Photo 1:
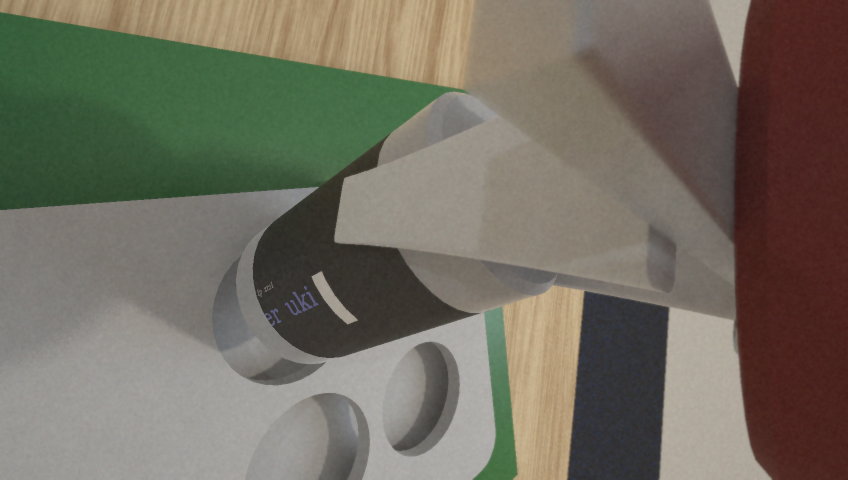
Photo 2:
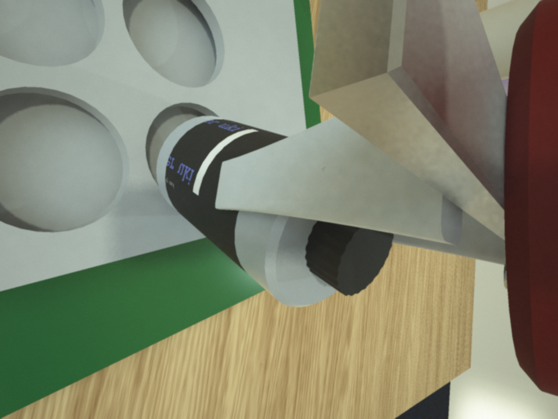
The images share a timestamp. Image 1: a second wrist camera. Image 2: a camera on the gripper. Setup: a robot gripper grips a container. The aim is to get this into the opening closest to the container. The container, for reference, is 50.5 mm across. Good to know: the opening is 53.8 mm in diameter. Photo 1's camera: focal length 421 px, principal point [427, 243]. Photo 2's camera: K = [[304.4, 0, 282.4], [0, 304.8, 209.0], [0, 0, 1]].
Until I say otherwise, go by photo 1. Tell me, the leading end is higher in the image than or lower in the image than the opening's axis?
higher
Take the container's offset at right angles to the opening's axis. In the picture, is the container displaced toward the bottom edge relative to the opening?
No
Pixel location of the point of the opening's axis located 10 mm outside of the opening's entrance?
[304, 312]
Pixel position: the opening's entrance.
[290, 309]
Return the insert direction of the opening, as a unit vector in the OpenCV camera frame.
[-0.73, 0.00, 0.69]
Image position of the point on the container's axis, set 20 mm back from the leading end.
[340, 273]
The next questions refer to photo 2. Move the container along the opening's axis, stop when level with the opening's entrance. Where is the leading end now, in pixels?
[196, 169]
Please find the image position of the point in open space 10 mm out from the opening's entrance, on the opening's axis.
[208, 153]
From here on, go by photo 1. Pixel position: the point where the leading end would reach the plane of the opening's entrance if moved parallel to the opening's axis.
[292, 289]
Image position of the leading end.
[305, 291]
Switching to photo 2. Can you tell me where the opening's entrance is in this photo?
[197, 155]
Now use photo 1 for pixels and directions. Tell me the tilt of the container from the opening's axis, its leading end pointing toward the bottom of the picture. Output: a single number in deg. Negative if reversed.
21
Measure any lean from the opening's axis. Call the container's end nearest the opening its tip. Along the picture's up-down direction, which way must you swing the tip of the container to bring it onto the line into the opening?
Upward
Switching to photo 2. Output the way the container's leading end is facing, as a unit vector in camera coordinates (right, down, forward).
[-0.64, -0.35, 0.69]
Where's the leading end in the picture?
[206, 167]
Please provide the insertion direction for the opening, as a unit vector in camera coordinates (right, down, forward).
[-0.73, 0.00, 0.69]
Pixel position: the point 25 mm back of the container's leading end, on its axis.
[232, 182]
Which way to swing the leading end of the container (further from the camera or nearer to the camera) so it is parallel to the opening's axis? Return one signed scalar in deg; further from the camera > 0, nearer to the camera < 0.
-10
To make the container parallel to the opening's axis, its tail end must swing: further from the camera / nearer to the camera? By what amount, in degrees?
10° further
